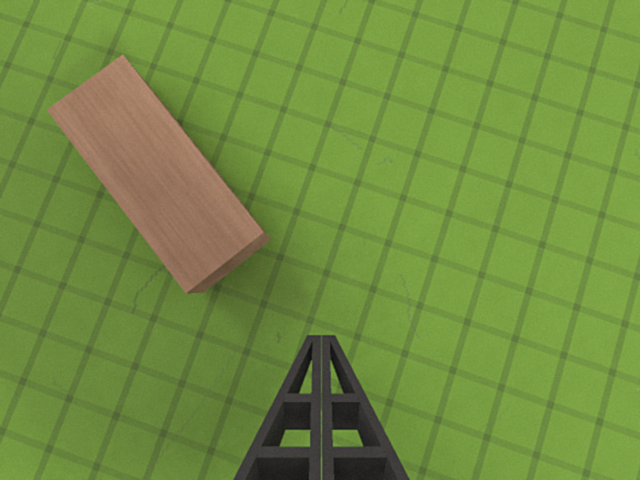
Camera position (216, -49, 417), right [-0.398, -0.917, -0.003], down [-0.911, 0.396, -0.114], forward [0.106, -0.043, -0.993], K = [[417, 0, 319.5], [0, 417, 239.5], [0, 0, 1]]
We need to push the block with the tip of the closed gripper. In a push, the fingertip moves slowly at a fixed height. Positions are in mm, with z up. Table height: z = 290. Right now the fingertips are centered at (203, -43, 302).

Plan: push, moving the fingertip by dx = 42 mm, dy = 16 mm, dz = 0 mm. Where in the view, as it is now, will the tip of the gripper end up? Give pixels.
(207, 224)

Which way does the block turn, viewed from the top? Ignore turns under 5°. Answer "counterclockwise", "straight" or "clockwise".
straight

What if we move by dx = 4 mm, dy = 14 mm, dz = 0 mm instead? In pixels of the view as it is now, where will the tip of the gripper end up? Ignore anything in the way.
(268, 348)
